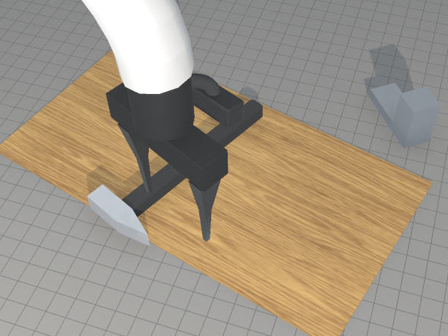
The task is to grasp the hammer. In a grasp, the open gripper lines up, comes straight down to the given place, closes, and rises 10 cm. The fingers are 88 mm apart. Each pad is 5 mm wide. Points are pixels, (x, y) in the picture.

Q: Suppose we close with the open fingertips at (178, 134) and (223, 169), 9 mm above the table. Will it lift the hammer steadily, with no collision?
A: No
